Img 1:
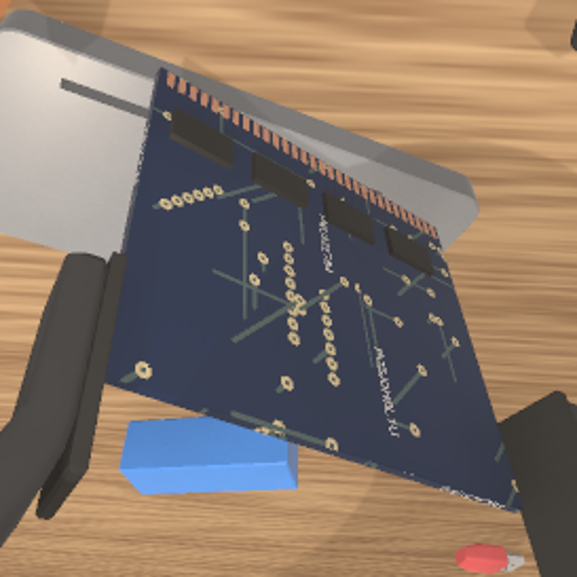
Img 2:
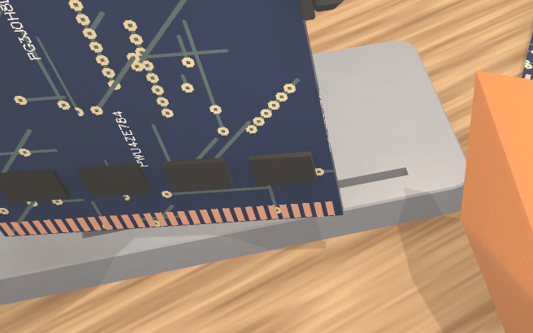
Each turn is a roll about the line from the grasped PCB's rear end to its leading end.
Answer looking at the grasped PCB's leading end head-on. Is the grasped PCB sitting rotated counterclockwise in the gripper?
Yes
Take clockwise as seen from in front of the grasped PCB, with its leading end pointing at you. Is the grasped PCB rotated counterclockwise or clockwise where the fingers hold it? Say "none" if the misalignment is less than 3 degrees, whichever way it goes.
Counterclockwise
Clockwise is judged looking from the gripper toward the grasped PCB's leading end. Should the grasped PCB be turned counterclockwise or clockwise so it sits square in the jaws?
Counterclockwise
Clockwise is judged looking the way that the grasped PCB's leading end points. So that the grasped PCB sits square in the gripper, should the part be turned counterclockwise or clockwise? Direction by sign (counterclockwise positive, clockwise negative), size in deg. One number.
8.0
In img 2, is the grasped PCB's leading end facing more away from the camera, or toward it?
Away
